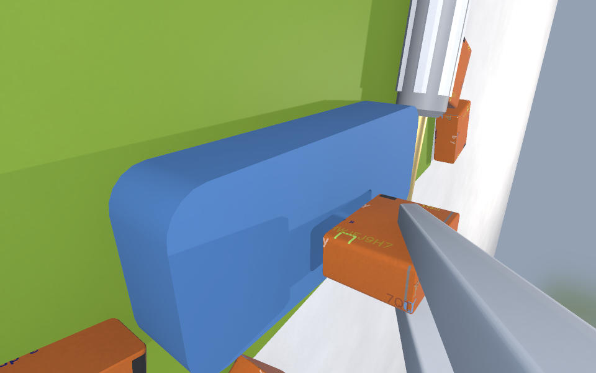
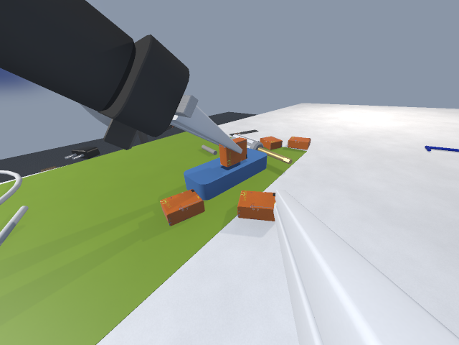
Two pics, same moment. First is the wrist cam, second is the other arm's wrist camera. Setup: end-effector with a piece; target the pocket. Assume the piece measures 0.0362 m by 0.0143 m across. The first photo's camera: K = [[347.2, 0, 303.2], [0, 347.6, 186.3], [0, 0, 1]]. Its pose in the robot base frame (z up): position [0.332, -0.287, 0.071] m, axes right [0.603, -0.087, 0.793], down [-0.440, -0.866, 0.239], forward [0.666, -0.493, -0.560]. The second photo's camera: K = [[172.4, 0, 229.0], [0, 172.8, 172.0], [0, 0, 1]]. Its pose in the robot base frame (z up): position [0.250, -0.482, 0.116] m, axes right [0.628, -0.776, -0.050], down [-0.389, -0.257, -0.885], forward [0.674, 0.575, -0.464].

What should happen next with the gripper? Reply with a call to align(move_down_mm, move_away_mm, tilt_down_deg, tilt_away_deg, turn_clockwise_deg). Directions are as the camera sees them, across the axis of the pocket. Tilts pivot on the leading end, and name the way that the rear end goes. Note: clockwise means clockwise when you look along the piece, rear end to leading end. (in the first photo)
align(-0.2, -0.1, 1, 1, 0)
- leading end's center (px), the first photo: (354, 231)
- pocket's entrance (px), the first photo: (343, 226)
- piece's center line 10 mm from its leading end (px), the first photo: (383, 240)
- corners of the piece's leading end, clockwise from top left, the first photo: (322, 234), (380, 192), (378, 228), (322, 278)
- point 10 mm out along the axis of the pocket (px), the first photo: (371, 236)
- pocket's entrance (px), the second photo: (234, 164)
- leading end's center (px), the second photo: (234, 161)
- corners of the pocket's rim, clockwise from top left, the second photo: (219, 167), (240, 158), (248, 161), (227, 170)
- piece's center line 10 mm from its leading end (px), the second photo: (233, 154)
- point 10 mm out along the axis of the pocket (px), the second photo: (233, 156)
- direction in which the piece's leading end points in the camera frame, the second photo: [0.06, 0.89, 0.45]
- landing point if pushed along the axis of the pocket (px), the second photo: (234, 164)
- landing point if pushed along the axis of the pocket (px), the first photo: (343, 227)

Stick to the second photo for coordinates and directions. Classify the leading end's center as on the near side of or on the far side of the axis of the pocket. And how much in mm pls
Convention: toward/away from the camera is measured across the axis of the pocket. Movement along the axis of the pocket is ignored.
0.2 mm to the near side
